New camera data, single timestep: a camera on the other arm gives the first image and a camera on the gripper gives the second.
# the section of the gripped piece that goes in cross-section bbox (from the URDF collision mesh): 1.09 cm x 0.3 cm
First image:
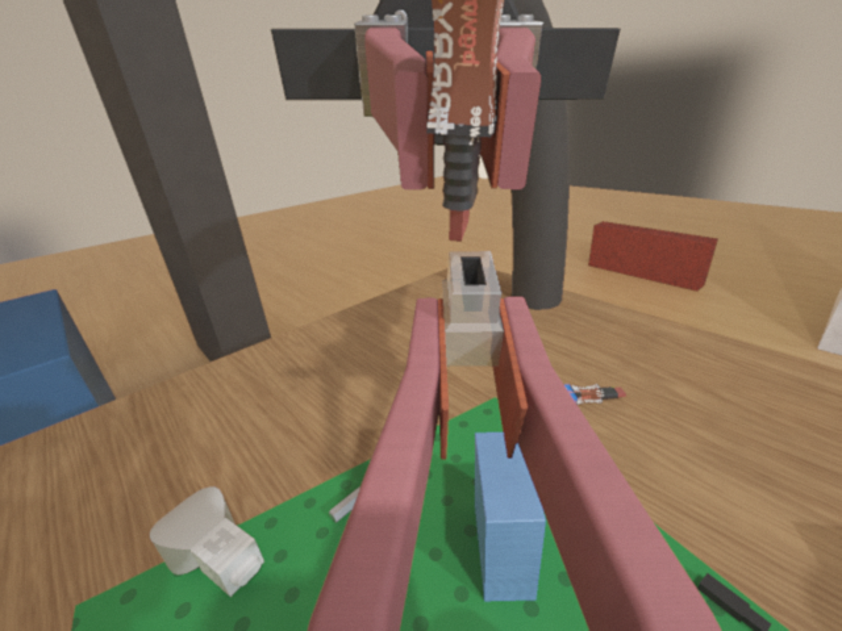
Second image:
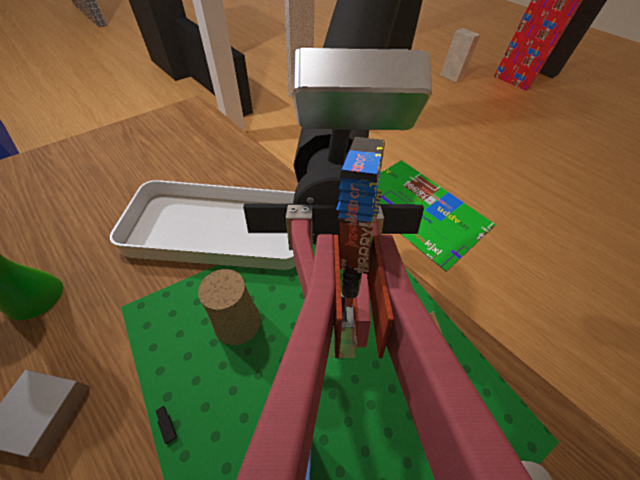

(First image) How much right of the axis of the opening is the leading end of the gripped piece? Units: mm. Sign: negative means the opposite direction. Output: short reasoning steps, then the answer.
Tip at [459, 230], opening at [472, 270]
Gap along the axis ≈ 10.0 mm
Pushed straight in, it lands at [457, 267]
Its miss has a component of 15.4 px left
Scale that way ≈ 4.02 px/mm
Offset = 15.4 / 4.02 = 3.8 mm
Answer: -3.8
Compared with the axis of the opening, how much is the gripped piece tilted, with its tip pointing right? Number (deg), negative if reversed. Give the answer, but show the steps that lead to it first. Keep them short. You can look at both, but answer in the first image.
Tip at [459, 230]
30 mm back along its center line: [466, 84]
If it were straight, that would be at [466, 84]
The difference has a component of 0.0 px right
At about 5.37 px/mm, that's 0.0 / 5.37 = 0.0 mm
Its tail end leans asin(0.0 / 30) = 0° that way
Answer: 0
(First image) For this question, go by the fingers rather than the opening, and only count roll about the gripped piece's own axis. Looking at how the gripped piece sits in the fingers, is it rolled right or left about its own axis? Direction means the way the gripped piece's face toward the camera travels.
Left
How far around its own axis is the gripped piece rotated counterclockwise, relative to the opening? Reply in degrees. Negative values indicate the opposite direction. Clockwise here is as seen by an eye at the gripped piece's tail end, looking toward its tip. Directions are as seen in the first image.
-14
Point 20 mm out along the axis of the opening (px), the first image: [478, 191]
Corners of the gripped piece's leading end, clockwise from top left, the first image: [457, 220], [468, 221], [461, 242], [449, 240]
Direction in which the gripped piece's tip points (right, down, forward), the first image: [0.00, 0.77, 0.63]
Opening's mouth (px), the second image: [340, 308]
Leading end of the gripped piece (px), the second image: [350, 297]
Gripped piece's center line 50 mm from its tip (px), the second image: [360, 194]
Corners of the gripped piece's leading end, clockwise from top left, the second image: [349, 286], [355, 288], [351, 307], [344, 306]
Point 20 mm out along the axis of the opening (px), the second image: [342, 278]
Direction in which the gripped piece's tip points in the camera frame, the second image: [-0.01, 0.75, 0.67]
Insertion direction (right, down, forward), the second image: [-0.01, 0.75, 0.67]
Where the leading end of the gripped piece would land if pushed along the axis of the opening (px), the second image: [349, 311]
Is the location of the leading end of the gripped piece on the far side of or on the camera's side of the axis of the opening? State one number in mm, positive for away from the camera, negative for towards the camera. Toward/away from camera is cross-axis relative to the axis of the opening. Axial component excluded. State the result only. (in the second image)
-0.9
